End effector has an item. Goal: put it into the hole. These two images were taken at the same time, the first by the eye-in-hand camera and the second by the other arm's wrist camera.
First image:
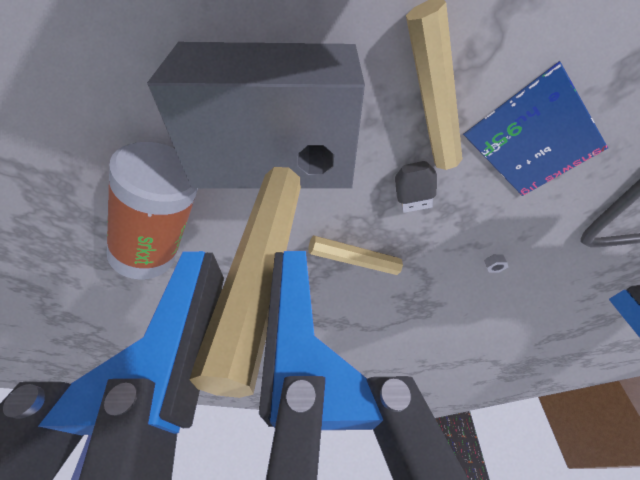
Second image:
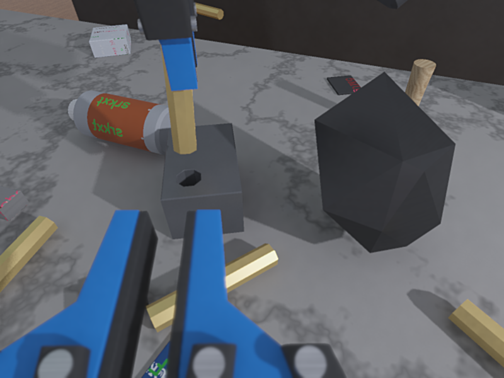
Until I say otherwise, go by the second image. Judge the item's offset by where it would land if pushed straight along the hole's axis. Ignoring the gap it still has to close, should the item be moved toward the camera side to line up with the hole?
Yes
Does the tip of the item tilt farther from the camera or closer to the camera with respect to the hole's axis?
closer
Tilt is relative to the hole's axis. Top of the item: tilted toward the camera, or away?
Away
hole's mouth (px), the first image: (315,160)
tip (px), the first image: (283,181)
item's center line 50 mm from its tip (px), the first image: (242,318)
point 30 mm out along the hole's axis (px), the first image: (316,223)
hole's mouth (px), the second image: (188,177)
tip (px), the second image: (185,148)
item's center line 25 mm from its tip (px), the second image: (180,102)
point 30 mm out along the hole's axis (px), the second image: (178,129)
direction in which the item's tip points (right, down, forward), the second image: [-0.04, 0.78, 0.62]
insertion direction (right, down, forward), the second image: [0.02, 0.70, 0.71]
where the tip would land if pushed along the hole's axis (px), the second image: (188,164)
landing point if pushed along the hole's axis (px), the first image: (285,161)
